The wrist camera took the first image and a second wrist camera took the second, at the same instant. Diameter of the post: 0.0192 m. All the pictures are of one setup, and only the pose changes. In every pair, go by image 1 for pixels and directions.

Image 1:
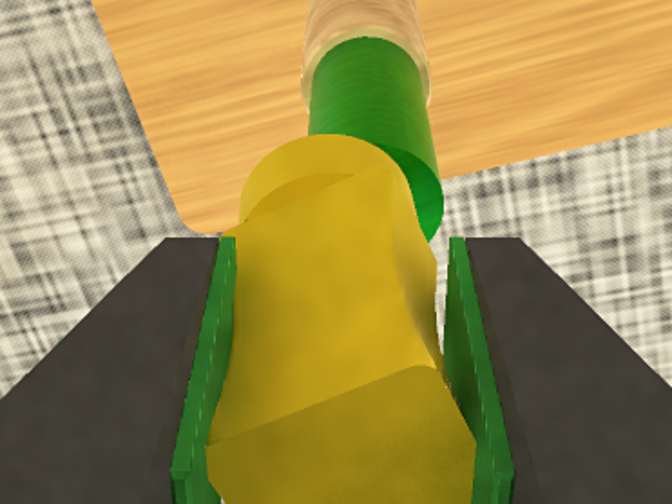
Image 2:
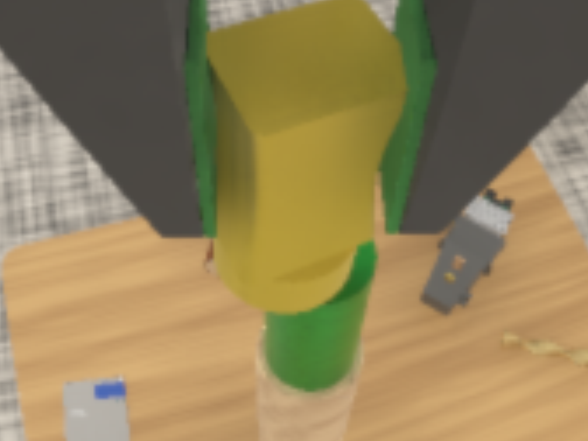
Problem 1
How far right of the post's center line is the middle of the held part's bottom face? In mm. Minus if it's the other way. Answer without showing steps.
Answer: -6

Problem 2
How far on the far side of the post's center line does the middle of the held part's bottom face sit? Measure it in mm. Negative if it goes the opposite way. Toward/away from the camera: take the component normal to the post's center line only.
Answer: 0
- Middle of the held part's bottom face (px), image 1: (326, 210)
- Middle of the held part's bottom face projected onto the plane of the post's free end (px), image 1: (326, 207)
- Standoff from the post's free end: 1 mm

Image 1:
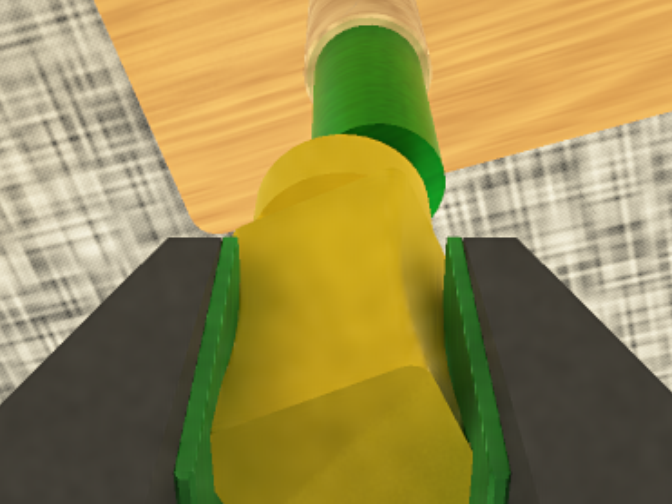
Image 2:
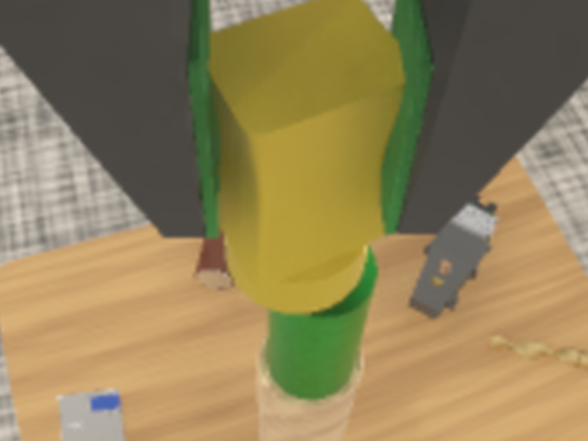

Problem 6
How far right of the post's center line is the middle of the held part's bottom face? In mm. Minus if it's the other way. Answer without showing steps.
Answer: -5

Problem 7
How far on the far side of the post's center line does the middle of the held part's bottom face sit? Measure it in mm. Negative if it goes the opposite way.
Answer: 0
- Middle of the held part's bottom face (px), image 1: (342, 211)
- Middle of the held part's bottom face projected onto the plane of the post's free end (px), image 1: (342, 187)
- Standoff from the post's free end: 6 mm
